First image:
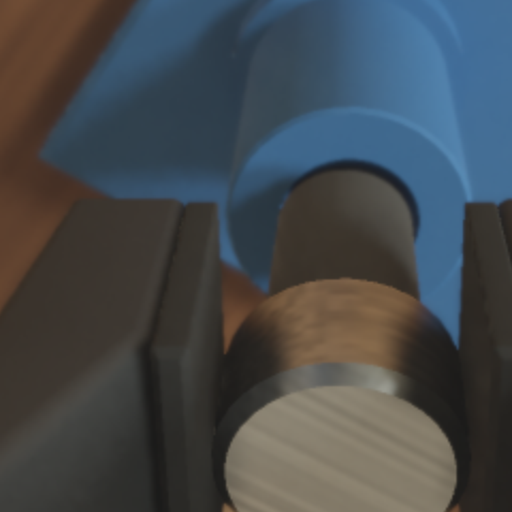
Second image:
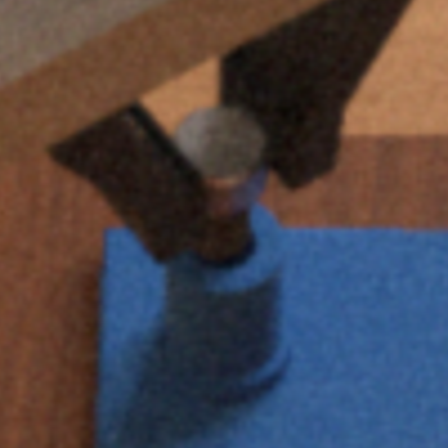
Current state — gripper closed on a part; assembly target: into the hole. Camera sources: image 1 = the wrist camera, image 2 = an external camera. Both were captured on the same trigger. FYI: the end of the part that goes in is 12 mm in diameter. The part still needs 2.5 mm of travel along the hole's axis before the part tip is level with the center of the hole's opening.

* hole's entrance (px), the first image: [349, 221]
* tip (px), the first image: [344, 227]
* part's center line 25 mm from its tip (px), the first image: [341, 436]
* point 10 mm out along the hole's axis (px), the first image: [350, 285]
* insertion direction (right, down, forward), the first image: [0.00, -0.42, 0.91]
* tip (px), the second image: [217, 231]
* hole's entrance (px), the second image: [222, 242]
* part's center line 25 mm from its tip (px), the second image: [219, 153]
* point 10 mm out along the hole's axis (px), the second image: [222, 209]
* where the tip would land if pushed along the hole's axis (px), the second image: [217, 239]
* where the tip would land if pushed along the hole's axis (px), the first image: [344, 212]
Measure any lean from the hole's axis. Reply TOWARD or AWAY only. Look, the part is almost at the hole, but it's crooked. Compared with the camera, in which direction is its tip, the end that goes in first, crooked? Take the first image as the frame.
TOWARD
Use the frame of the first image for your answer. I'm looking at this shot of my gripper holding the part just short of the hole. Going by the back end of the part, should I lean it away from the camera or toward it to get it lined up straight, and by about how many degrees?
Toward the camera, 3.0°
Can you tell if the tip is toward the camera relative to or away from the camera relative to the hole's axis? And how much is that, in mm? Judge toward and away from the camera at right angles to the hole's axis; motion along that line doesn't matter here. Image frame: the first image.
toward, 0.9 mm
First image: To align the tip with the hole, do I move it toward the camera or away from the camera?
away
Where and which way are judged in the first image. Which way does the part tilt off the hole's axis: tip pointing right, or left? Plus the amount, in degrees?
right, 0.7°
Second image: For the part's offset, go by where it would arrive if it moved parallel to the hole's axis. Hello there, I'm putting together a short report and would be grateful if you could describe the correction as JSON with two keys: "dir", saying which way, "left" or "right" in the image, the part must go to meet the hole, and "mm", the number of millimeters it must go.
{"dir": "right", "mm": 0.8}
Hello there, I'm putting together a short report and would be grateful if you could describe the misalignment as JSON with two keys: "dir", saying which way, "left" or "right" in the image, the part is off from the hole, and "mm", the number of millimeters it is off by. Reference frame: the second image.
{"dir": "left", "mm": 0.8}
